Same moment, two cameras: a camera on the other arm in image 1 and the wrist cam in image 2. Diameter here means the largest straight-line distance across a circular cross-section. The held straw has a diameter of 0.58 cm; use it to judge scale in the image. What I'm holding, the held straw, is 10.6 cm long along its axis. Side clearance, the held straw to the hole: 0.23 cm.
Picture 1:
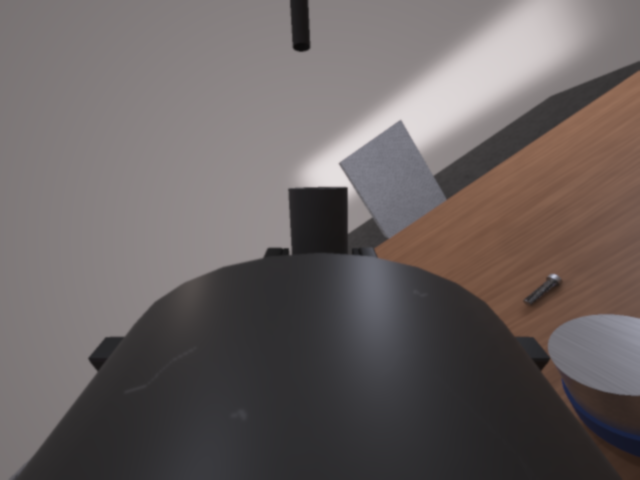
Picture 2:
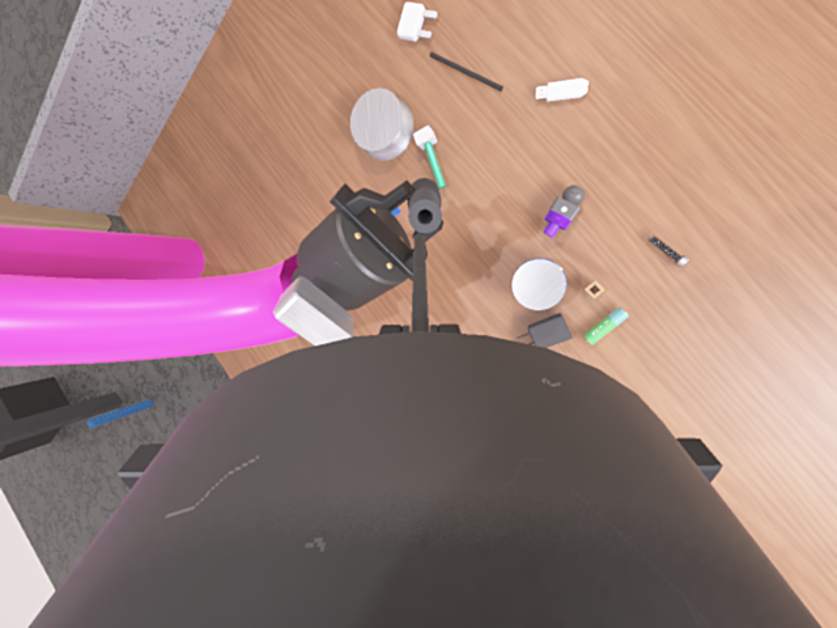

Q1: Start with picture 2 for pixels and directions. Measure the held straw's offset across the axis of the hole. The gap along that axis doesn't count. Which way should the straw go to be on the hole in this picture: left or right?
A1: right
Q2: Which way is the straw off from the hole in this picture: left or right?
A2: left
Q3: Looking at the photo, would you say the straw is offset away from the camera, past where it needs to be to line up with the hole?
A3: No
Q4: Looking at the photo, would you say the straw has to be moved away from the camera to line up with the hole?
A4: Yes
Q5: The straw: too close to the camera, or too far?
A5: Too close
